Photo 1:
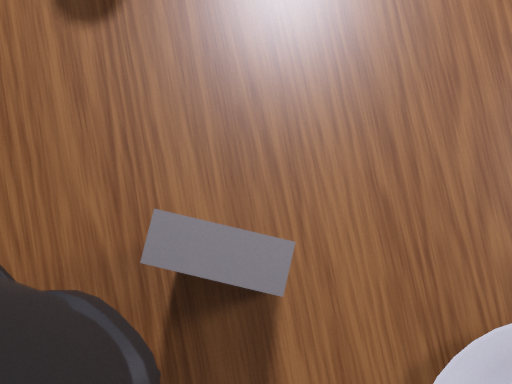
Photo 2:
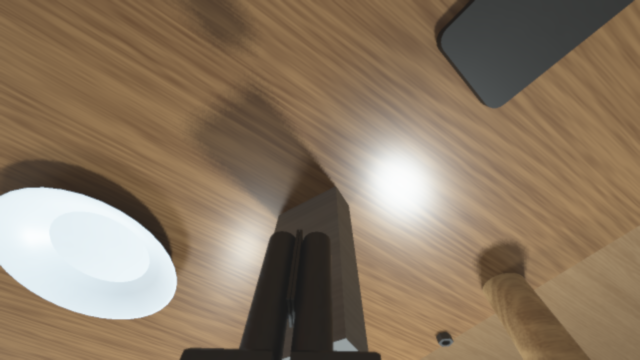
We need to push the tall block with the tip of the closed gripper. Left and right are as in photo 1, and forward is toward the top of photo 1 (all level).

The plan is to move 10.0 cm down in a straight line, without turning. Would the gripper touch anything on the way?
No
